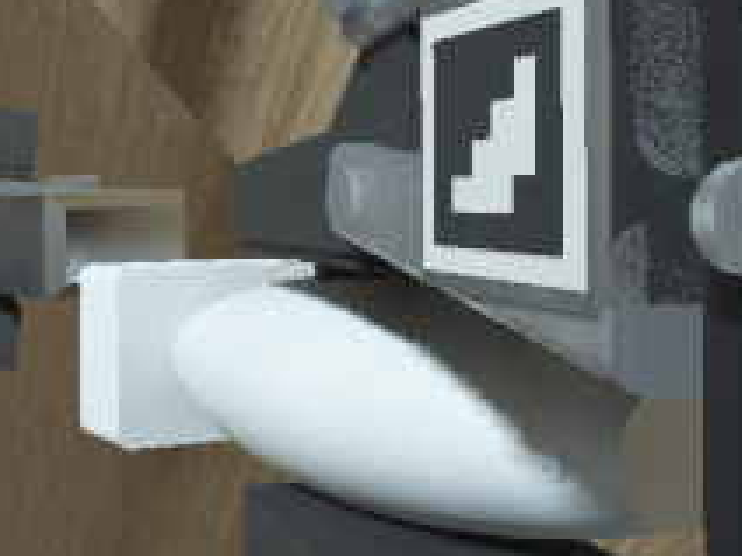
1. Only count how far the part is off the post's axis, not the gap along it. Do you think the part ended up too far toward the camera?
No

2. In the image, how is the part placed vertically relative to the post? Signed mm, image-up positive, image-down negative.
-11.4 mm

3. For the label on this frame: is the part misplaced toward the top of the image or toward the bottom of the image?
Bottom
